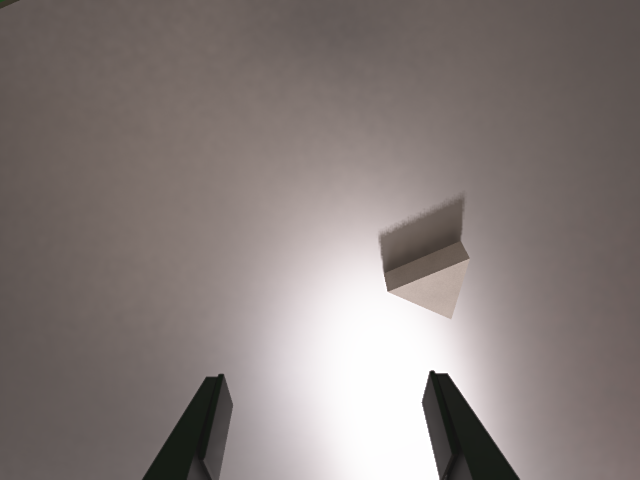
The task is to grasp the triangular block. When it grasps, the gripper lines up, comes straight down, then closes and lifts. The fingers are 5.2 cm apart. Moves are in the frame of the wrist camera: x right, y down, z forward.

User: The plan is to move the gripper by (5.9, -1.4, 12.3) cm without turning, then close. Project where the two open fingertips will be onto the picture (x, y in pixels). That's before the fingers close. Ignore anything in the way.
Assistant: (378, 282) and (466, 281)

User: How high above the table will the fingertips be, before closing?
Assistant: 0.8 cm

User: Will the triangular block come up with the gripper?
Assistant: Yes.
